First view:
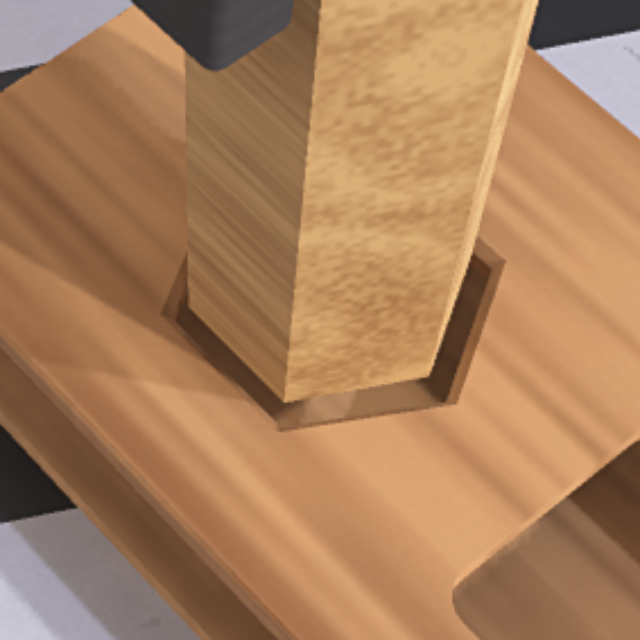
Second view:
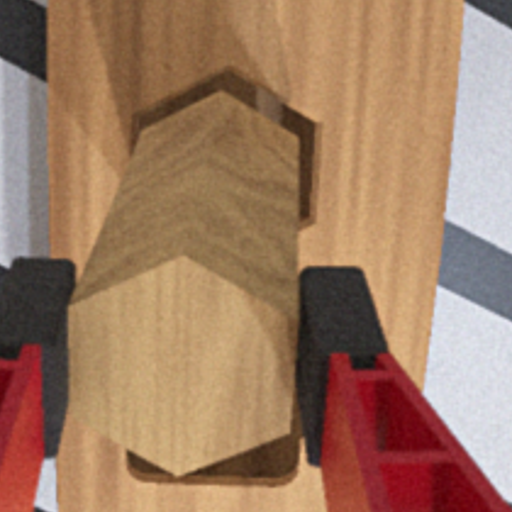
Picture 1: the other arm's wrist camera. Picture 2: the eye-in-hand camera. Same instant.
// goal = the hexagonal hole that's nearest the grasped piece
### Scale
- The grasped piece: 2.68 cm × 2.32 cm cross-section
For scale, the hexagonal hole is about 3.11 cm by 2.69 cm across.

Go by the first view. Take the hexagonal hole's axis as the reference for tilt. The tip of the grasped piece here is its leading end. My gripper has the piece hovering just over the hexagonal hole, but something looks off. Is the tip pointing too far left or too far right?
Too far right.
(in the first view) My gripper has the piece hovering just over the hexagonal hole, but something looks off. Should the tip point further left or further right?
Further left.
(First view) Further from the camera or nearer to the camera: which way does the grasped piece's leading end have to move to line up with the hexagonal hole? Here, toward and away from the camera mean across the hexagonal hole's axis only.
further
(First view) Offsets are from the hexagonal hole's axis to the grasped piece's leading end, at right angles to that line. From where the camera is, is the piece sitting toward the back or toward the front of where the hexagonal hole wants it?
front
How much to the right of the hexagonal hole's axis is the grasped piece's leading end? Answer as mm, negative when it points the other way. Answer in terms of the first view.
-0.5
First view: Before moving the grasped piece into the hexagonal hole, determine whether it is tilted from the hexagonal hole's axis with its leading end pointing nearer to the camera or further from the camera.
further
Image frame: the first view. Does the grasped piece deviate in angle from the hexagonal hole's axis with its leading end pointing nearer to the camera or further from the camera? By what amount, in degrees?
further, 3°
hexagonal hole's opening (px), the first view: [333, 287]
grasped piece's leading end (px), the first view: [329, 281]
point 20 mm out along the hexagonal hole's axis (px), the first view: [360, 147]
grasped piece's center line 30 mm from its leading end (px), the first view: [356, 67]
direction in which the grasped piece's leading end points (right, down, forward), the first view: [0.07, 0.33, 0.94]
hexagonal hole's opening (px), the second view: [225, 170]
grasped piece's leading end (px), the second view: [218, 175]
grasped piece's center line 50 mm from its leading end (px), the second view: [187, 336]
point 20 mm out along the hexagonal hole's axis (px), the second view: [225, 220]
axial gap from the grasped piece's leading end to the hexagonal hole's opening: 2.0 mm
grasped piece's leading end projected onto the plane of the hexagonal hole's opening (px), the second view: [218, 170]
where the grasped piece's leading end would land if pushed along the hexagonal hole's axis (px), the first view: [327, 294]
